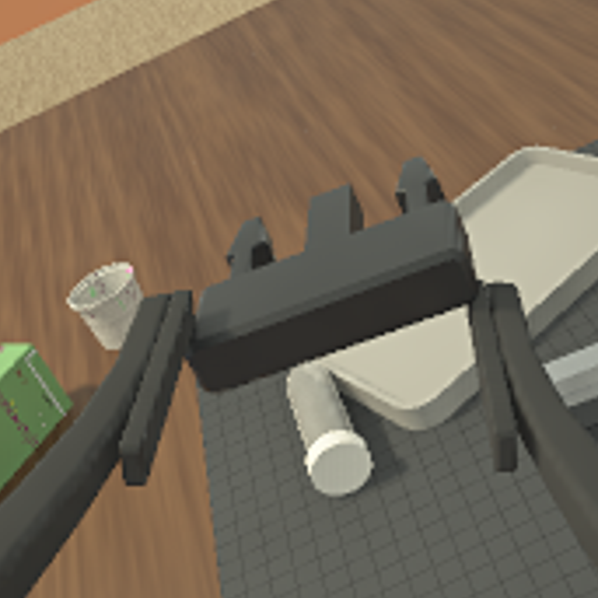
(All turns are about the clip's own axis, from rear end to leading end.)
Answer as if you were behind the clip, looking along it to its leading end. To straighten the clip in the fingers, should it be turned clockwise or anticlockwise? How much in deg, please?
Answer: 20 deg clockwise
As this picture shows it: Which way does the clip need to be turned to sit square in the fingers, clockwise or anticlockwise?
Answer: clockwise
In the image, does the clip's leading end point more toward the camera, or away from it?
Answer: away
